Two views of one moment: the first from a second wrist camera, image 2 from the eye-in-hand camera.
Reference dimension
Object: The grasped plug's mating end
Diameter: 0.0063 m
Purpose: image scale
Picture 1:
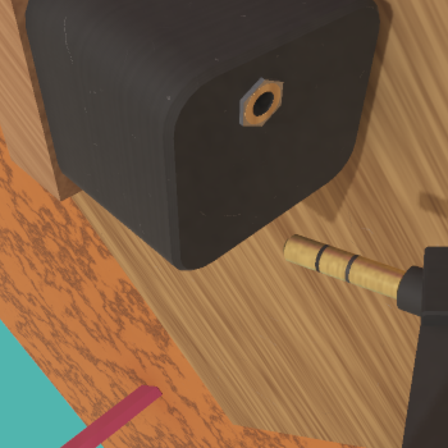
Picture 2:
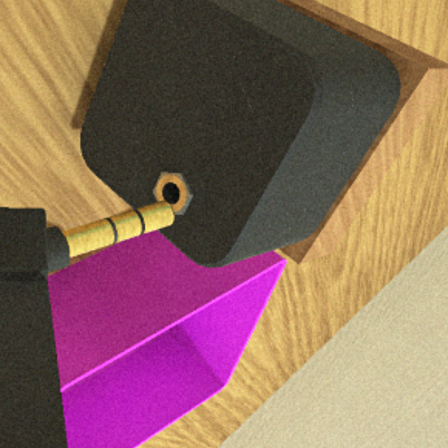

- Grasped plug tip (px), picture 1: (289, 246)
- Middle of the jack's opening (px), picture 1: (263, 103)
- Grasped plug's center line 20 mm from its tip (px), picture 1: (366, 273)
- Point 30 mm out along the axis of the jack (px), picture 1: (359, 175)
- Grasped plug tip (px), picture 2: (169, 211)
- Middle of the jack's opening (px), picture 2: (171, 193)
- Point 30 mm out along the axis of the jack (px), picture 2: (99, 206)
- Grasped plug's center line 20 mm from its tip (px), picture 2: (98, 234)
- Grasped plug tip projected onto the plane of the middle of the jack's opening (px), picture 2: (236, 197)
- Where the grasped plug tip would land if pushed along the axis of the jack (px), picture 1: (199, 175)
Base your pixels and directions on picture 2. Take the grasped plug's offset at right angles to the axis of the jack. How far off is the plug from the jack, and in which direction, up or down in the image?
4.8 mm down
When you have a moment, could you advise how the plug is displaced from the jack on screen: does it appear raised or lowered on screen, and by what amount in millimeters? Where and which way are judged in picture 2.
Lowered, 4.8 mm
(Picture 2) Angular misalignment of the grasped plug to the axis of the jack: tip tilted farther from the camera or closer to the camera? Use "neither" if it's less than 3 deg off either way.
Closer
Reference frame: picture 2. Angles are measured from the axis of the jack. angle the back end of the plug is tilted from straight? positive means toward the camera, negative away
-19°
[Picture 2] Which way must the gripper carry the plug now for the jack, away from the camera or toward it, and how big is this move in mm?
Away from the camera, 21.9 mm.
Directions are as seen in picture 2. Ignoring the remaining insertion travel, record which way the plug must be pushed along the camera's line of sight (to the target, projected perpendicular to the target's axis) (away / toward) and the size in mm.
Away, 21.9 mm
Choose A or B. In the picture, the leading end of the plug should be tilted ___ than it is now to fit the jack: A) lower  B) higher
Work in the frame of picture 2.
A
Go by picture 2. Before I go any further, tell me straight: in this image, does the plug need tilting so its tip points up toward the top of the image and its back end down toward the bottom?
No
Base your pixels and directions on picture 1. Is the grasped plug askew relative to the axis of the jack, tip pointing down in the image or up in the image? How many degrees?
18 deg down
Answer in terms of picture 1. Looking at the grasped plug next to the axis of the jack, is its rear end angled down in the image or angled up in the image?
Up
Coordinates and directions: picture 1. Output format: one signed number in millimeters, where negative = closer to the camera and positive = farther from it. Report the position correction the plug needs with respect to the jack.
1.6
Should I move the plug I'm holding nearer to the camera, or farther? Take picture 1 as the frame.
I should move it farther.
